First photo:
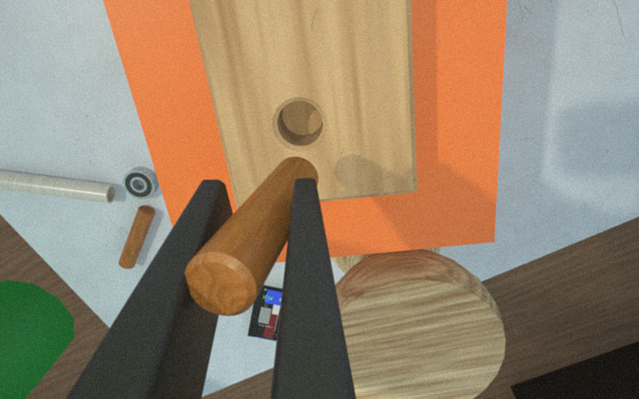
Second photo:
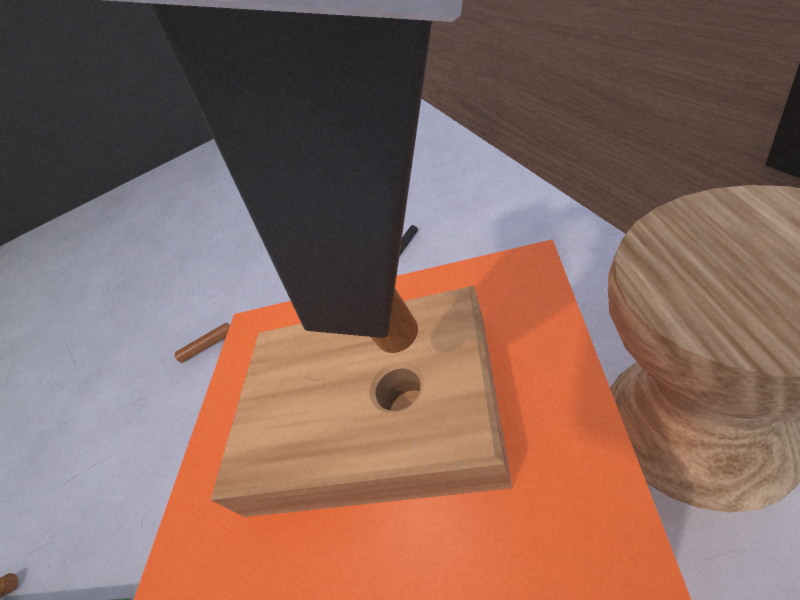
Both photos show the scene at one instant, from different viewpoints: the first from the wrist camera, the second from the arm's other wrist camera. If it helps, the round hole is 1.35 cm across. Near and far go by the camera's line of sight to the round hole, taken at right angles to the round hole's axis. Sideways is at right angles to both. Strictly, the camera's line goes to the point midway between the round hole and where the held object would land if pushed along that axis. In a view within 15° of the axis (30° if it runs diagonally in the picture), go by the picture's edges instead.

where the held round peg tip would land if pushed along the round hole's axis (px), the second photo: (422, 381)
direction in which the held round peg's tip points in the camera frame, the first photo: [0.17, -0.39, 0.91]
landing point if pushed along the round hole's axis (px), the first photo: (303, 150)
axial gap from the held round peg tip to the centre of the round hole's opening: 22.5 mm
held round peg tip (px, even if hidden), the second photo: (397, 334)
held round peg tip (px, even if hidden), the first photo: (297, 176)

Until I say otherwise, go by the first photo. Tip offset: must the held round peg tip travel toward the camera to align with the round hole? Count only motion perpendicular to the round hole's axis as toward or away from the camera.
yes

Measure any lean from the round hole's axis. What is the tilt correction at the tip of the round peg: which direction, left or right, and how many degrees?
Left, 9°

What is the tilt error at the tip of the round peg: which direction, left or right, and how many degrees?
Right, 9°
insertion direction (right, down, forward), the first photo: [0.02, -0.40, 0.91]
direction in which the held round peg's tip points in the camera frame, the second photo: [0.34, 0.52, 0.79]

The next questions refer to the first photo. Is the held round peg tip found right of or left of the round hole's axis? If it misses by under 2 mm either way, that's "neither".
right

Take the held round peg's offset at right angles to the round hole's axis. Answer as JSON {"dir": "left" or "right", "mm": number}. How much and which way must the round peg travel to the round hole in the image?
{"dir": "left", "mm": 3.2}
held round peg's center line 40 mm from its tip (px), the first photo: (239, 258)
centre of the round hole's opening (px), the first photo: (299, 125)
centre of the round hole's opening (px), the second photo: (396, 386)
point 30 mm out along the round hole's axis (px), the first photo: (289, 155)
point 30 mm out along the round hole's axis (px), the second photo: (355, 321)

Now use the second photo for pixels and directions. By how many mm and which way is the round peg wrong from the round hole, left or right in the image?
7.1 mm right

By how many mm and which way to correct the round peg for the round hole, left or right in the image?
7.1 mm left
